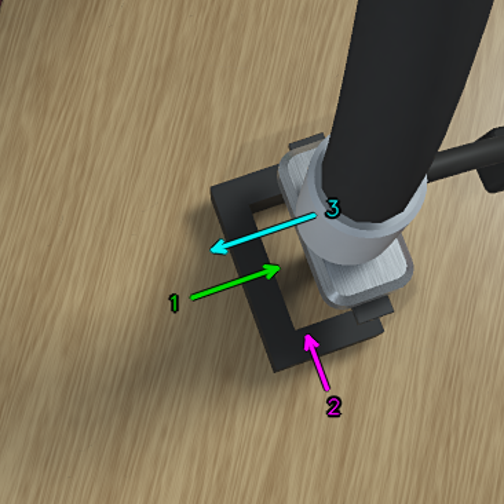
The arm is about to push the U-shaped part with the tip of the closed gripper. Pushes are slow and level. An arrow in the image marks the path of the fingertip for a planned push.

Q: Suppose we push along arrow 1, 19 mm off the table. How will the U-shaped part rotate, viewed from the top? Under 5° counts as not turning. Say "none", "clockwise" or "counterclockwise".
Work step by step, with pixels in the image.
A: The push goes from (192, 297) to (277, 268).
In the image, it goes mostly right.
The center of mass is at (279, 267).
The push's line passes through the center of mass.
Pushing right, through the center of mass, slides it with almost no turn.
Answer: none
